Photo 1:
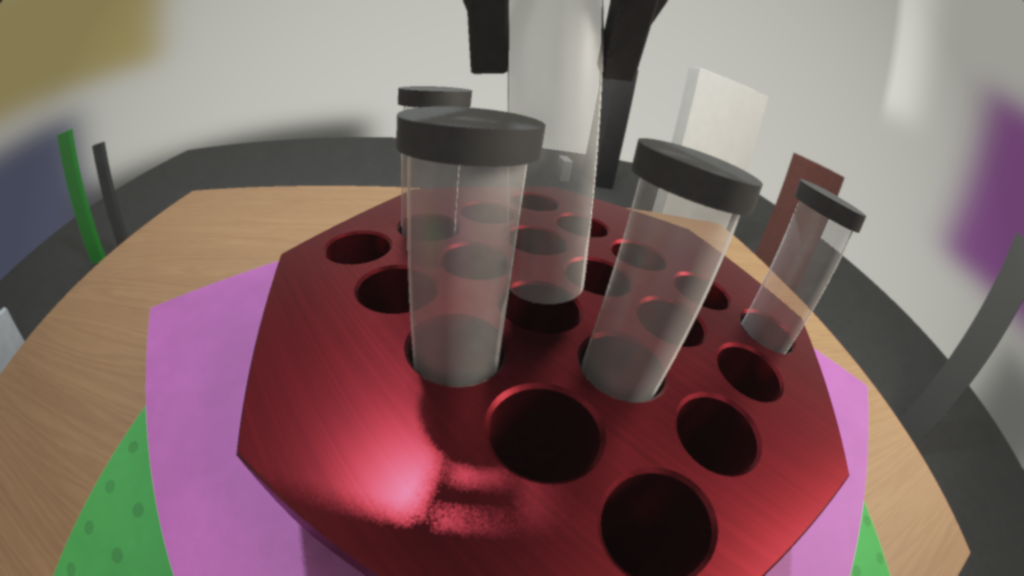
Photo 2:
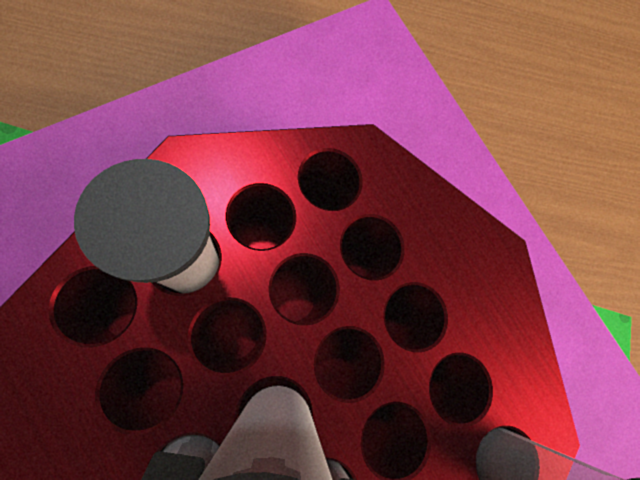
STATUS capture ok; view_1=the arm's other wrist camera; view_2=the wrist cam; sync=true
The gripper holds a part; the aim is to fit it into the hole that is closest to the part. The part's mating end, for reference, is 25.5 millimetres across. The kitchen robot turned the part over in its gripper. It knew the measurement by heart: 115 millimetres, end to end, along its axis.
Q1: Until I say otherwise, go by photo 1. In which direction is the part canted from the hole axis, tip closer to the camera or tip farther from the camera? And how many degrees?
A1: Closer, 1 deg

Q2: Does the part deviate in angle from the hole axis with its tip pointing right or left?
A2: Right

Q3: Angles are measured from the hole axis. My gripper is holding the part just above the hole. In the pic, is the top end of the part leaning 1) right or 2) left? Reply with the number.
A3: 2

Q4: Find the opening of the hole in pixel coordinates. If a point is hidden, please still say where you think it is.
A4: (540, 304)

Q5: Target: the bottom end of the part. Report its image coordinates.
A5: (545, 284)

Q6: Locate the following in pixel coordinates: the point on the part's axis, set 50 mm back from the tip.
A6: (552, 132)

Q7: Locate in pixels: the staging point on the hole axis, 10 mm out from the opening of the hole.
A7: (545, 280)

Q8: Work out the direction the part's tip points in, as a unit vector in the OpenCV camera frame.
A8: [-0.01, 0.84, 0.54]

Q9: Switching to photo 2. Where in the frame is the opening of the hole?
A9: (274, 417)

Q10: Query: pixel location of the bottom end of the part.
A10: (276, 422)

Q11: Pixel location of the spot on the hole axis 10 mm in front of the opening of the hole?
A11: (276, 423)

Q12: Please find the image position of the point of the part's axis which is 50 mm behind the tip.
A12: (271, 464)

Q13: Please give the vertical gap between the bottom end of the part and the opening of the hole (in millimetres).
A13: 8 mm

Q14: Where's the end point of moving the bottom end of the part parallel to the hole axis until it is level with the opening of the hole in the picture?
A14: (274, 417)

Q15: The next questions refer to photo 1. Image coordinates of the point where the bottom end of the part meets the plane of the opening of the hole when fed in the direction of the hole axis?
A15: (541, 304)

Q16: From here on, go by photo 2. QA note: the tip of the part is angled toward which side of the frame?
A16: Right

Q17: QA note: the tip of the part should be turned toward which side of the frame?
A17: Left

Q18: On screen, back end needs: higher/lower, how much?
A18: Lower, 3°

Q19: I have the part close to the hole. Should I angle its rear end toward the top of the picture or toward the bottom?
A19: Bottom
